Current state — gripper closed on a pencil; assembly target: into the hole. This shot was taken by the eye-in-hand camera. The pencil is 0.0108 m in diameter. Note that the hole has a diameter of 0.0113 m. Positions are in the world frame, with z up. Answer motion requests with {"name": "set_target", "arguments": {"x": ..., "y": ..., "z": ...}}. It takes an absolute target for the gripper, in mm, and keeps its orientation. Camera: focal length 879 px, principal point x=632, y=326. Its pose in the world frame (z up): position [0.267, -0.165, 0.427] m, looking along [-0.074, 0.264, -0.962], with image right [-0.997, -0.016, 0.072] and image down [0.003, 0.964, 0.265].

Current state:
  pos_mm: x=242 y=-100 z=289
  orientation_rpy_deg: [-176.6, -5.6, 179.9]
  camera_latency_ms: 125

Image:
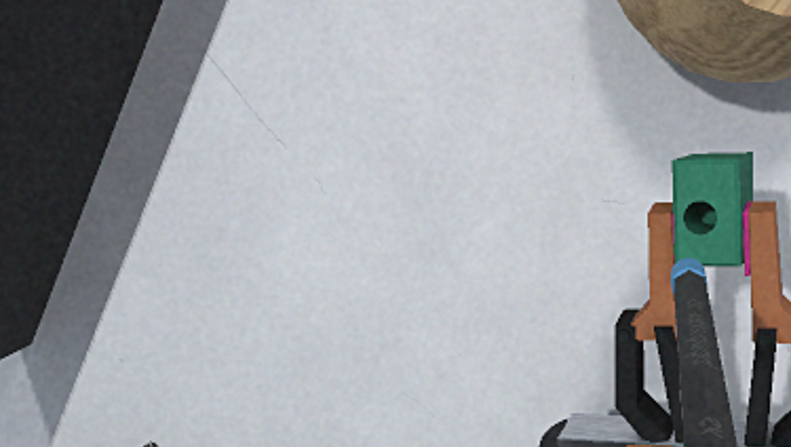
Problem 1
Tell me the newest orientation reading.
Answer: [-176.6, -5.6, 179.9]
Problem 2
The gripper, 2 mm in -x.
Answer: {"name": "set_target", "arguments": {"x": 240, "y": -100, "z": 289}}
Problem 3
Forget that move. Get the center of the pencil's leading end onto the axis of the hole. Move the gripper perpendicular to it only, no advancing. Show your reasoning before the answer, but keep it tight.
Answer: Now at x=242 y=-100 z=289
Move by x=0 y=-15 z=0
x: 242 + 0 = 242
y: -100 - 15 = -115
z: 289 + 0 = 289
Answer: {"name": "set_target", "arguments": {"x": 242, "y": -115, "z": 289}}
